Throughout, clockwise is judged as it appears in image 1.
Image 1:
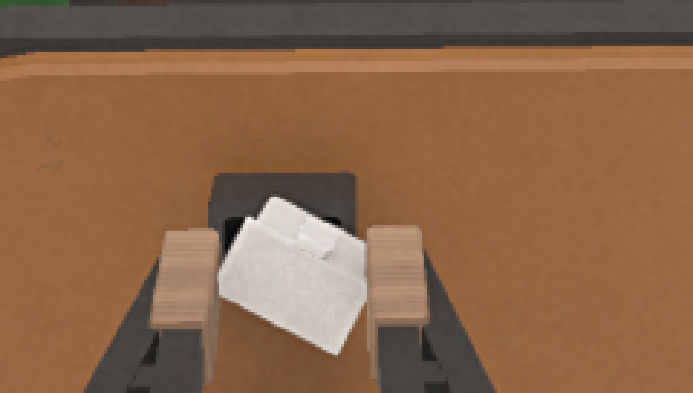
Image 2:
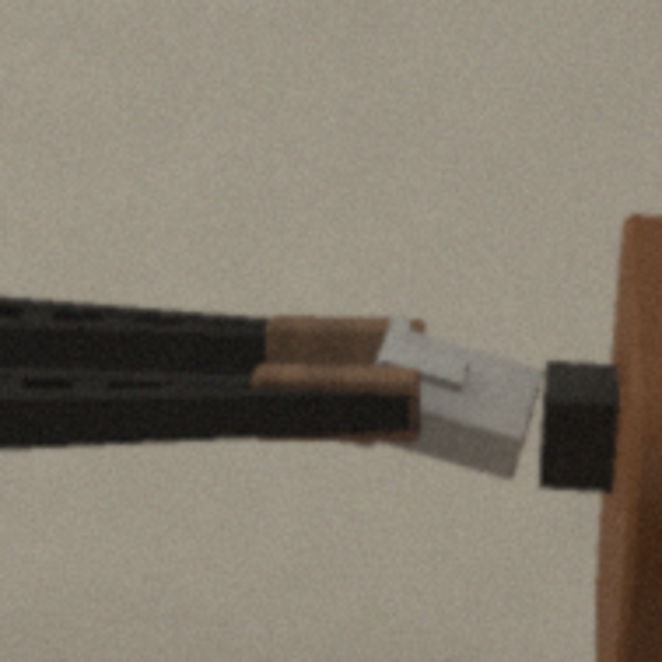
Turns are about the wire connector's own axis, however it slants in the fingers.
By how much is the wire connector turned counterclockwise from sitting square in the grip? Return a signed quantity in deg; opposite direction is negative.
-28.0
